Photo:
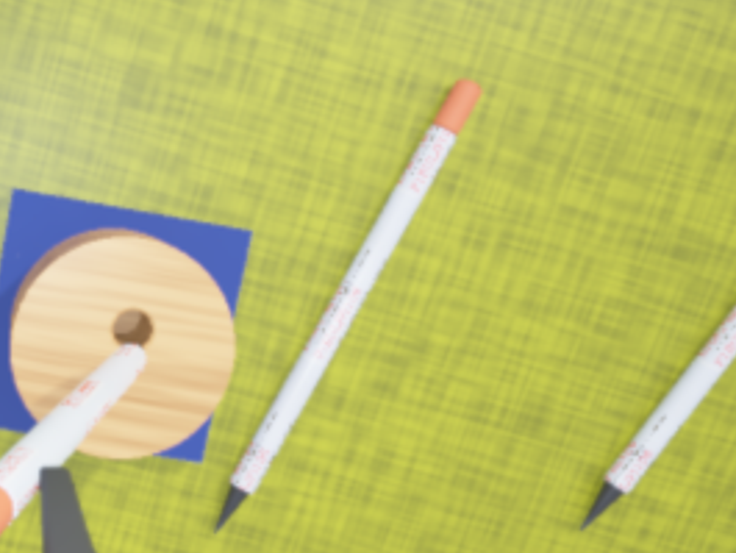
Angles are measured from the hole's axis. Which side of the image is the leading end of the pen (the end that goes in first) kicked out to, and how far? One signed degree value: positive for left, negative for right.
-16°
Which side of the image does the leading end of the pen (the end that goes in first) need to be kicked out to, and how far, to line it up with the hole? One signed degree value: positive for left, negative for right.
16°
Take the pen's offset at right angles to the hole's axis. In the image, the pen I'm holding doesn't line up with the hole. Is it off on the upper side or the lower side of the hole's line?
lower
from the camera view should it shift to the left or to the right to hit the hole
to the left
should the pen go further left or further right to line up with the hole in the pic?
further left
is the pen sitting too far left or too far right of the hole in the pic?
too far right
